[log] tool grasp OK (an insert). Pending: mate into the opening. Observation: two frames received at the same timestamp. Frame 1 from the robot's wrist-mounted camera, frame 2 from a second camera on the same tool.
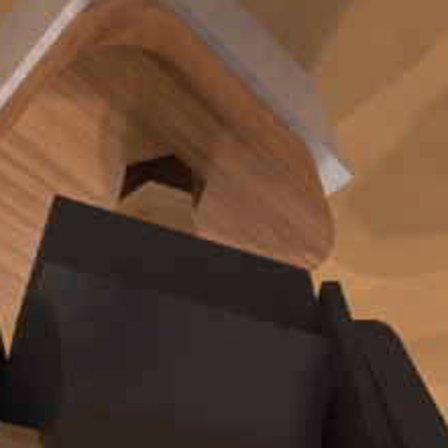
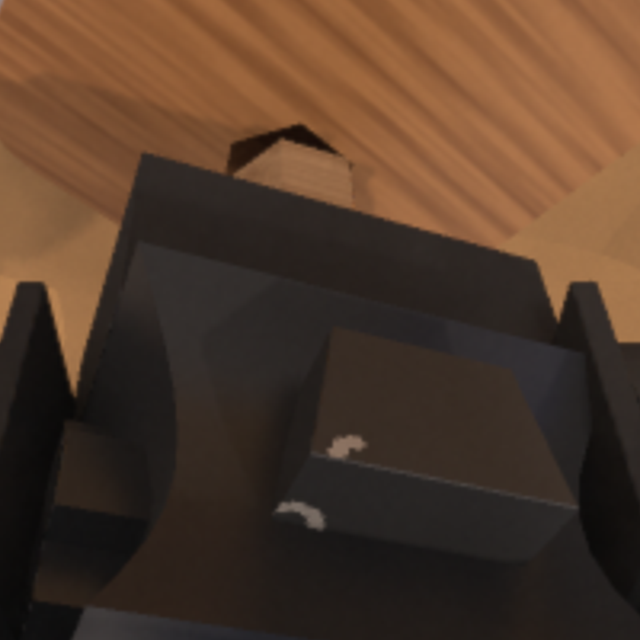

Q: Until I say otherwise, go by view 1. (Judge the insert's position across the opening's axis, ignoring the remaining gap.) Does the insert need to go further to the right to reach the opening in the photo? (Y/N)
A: Y
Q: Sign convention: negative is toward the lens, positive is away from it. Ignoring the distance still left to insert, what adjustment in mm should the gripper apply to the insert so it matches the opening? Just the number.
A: -1.4
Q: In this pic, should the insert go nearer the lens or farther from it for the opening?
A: Nearer
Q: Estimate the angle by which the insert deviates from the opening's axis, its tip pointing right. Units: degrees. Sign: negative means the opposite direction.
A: 0
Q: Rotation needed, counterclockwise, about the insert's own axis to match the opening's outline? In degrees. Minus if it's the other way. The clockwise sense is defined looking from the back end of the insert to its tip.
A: -23
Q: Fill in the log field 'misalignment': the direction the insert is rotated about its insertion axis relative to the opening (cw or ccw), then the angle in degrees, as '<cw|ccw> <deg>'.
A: ccw 23
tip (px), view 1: (156, 215)
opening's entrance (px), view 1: (161, 192)
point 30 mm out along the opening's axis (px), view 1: (160, 342)
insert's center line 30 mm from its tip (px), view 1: (153, 375)
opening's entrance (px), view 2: (285, 182)
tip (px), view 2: (293, 193)
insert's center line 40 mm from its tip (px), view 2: (312, 545)
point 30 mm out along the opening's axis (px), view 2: (295, 403)
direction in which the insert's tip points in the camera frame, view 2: [-0.03, -0.69, 0.73]
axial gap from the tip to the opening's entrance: 3.9 mm
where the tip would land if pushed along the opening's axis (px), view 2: (292, 171)
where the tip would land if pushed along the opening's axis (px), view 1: (157, 199)
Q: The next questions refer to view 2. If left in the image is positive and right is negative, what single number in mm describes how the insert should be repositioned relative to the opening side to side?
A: +0.7 mm
